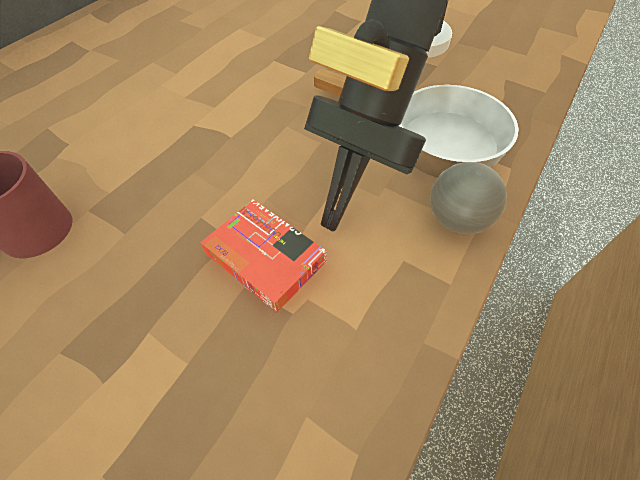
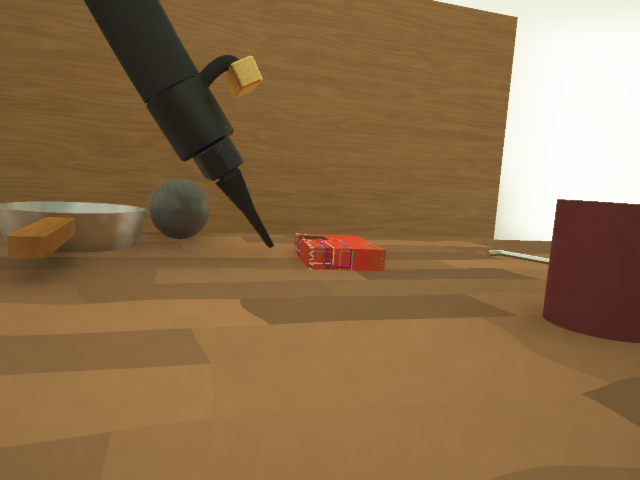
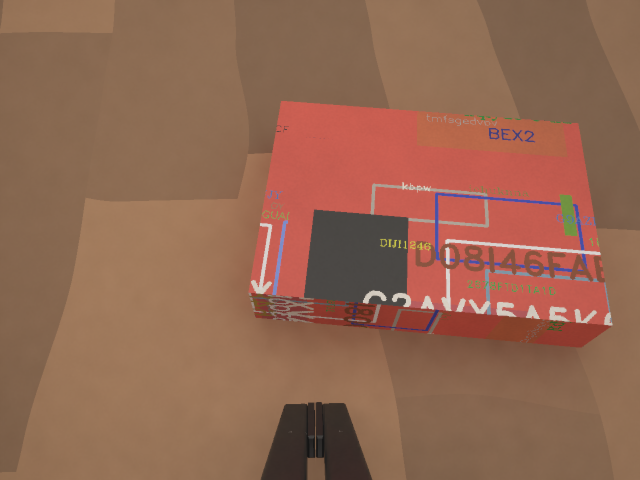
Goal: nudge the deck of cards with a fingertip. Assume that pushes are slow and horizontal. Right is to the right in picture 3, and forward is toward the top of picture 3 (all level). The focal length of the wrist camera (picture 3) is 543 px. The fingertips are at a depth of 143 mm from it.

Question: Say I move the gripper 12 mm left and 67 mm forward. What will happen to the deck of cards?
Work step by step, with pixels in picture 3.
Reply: The push goes from (315, 411) to (277, 197).
In picture 3, it goes mostly up.
The center of mass is at (422, 217).
The push's line passes left of the center of mass.
Pushing up, left of the center of mass, turns it clockwise.
Answer: It slides, and turns clockwise by about 35° (seen from above).
